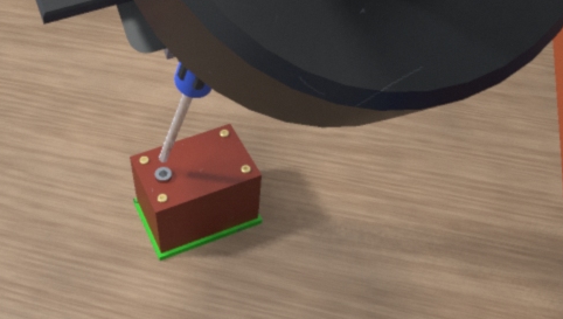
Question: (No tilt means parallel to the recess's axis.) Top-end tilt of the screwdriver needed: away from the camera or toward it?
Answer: The top end needs tilting 16° away from the camera.

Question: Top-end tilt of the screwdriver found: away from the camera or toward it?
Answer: The top end is tilted 16° toward the camera.

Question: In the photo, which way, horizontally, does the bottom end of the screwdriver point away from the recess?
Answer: Left

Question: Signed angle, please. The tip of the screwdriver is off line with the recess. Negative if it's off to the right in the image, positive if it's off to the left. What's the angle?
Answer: 12°
